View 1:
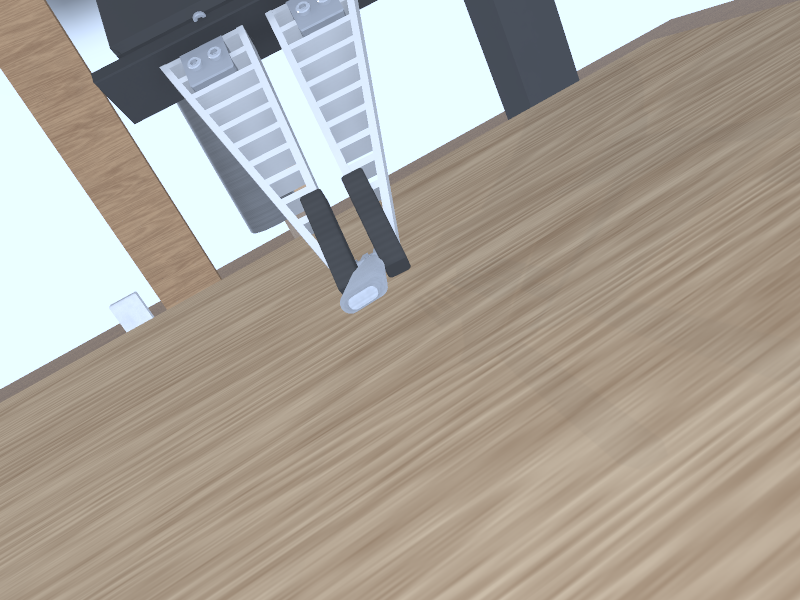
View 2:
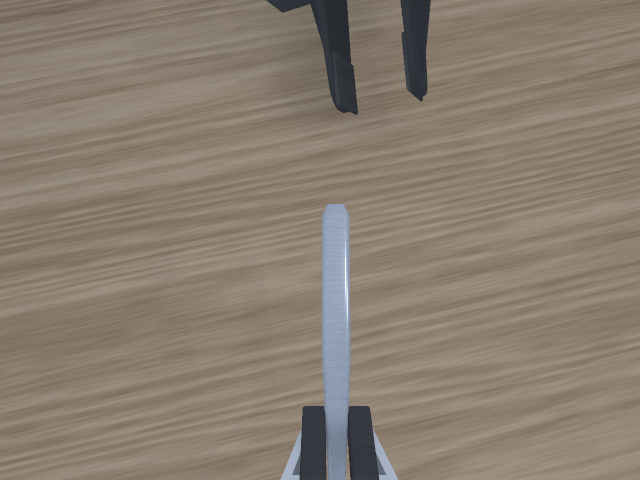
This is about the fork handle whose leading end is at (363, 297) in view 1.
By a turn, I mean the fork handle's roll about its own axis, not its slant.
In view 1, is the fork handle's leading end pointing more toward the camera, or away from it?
Toward

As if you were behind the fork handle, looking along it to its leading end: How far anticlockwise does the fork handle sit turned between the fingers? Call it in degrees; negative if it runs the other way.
-6
